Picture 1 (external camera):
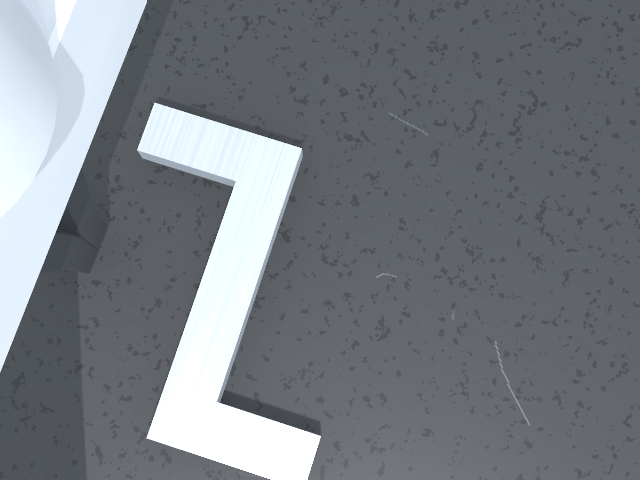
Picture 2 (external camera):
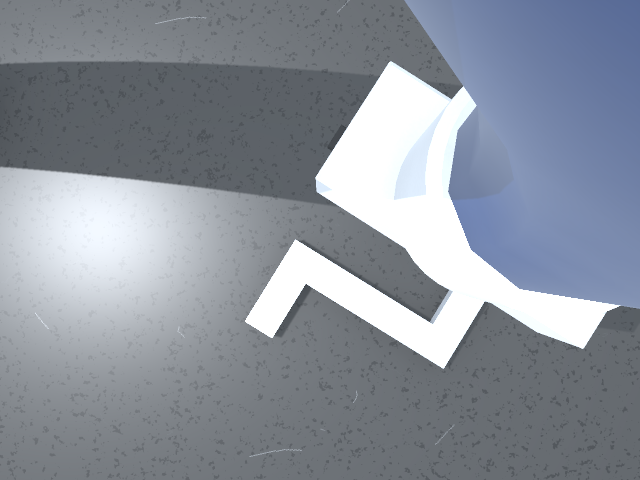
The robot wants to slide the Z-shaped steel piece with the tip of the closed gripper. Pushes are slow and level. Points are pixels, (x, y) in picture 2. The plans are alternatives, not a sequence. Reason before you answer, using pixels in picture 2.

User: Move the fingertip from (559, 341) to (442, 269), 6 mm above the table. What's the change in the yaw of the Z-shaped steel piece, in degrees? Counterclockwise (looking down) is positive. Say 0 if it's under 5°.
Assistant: Center of mass: (368, 303)
Looking along the push, its line passes 37 mm right of the center of mass.
Pushing on the right turns it counterclockwise.
Answer: 15

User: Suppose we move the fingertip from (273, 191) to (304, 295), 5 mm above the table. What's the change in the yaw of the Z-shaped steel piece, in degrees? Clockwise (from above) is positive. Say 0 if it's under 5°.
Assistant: Center of mass: (368, 303)
Looking along the push, its line passes 32 mm right of the center of mass.
Pushing on the right turns it counterclockwise.
Answer: -18

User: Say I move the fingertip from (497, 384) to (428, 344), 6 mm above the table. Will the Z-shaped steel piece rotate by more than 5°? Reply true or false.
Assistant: Center of mass: (368, 303)
Looking along the push, its line passes 3 mm left of the center of mass.
That leaves almost no lever to turn it.
Answer: false

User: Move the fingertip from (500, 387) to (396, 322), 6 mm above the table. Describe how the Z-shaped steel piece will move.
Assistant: Center of mass: (368, 303)
Looking along the push, its line passes 1 mm left of the center of mass.
That leaves almost no lever to turn it.
Answer: It slides along with almost no turn.

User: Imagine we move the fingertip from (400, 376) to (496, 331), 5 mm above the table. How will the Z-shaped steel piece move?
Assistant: Center of mass: (368, 303)
Looking along the push, its line passes 44 mm right of the center of mass.
Pushing on the right turns it counterclockwise.
Answer: It slides, and turns counterclockwise by about 20° (seen from above).

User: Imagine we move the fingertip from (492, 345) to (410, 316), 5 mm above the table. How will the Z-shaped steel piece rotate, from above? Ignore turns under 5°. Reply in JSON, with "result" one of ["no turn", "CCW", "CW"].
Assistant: Center of mass: (368, 303)
Looking along the push, its line passes 1 mm right of the center of mass.
That leaves almost no lever to turn it.
Answer: {"result": "no turn"}

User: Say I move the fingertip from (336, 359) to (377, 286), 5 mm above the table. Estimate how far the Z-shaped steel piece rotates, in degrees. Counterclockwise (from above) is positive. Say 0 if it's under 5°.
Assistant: Center of mass: (368, 303)
The line of the push goes through the center of mass.
That leaves almost no lever to turn it.
Answer: 0

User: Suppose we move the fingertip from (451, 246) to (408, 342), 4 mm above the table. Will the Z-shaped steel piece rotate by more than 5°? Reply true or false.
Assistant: Center of mass: (368, 303)
Looking along the push, its line passes 29 mm left of the center of mass.
Pushing on the left turns it clockwise.
Answer: true
